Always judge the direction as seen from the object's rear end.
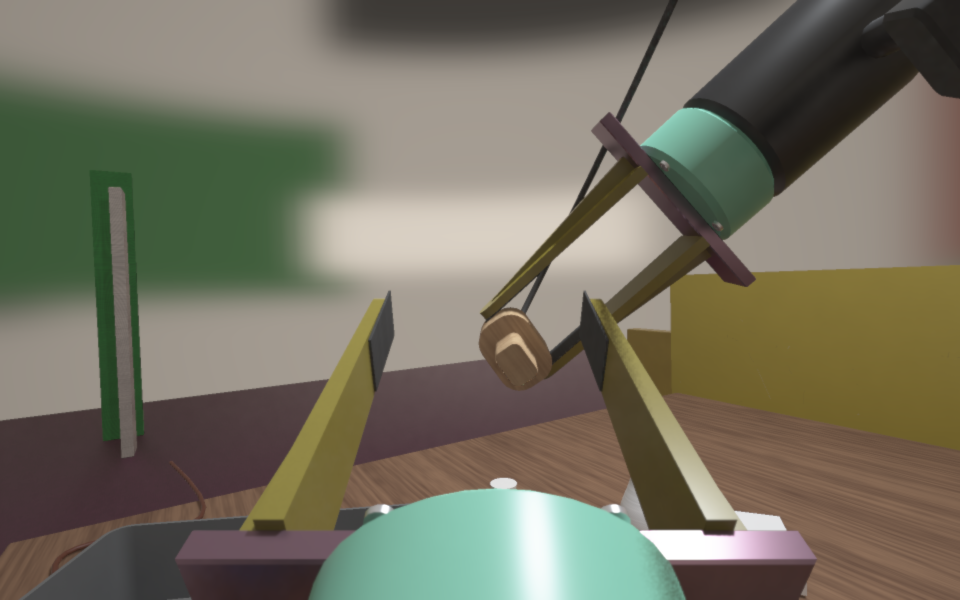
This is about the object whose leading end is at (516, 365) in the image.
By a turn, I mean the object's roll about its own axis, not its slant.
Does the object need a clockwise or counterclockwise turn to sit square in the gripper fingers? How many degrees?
Clockwise, 7 degrees
